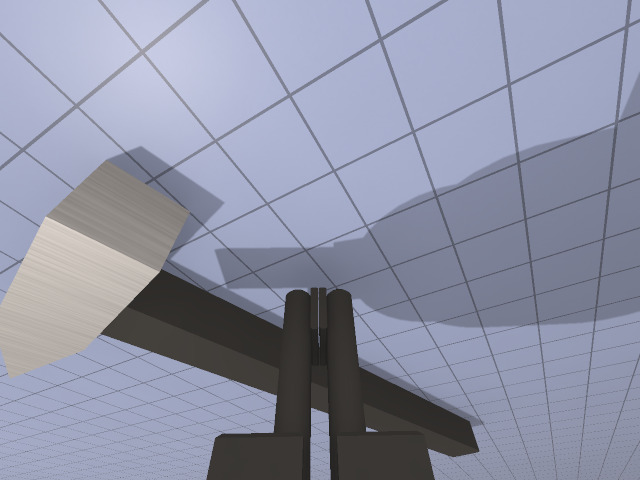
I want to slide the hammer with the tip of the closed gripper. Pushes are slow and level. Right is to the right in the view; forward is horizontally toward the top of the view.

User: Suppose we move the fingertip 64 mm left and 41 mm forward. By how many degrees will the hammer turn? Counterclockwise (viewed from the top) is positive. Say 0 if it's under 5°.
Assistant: 36
